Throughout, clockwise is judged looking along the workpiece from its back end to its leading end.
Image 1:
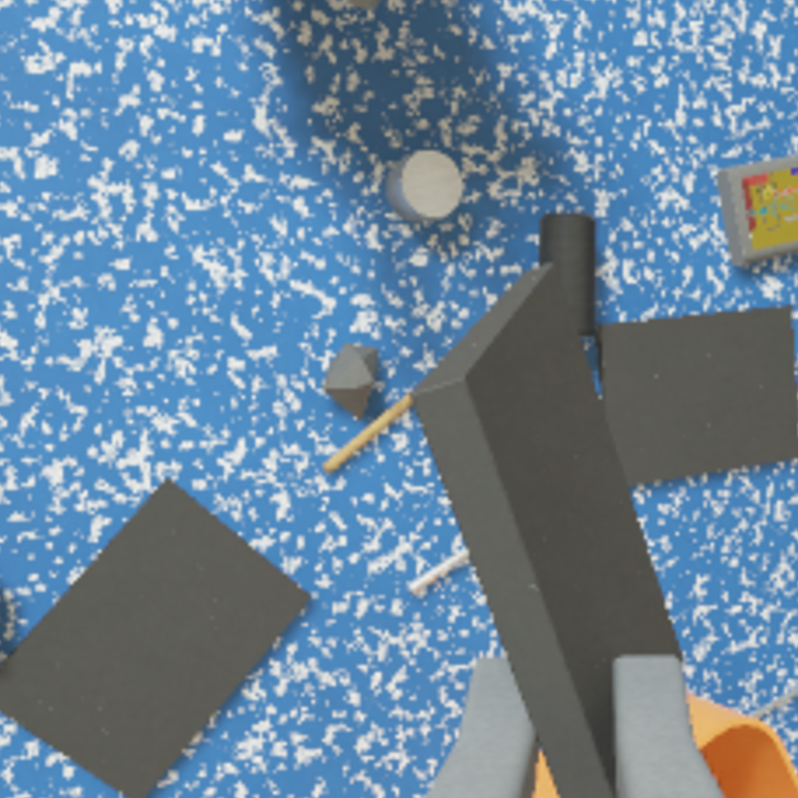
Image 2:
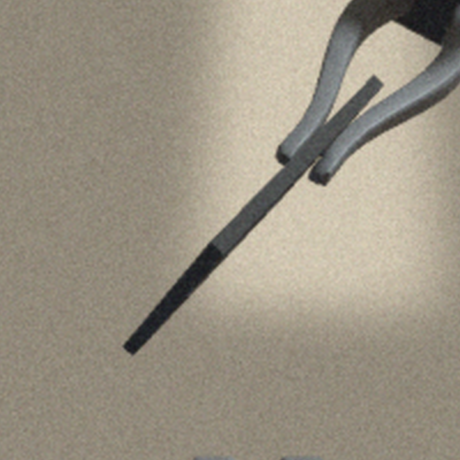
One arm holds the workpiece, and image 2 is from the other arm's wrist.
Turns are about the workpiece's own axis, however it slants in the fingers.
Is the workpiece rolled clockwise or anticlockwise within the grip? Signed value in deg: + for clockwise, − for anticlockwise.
-18

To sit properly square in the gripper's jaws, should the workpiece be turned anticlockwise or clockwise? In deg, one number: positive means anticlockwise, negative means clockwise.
-18
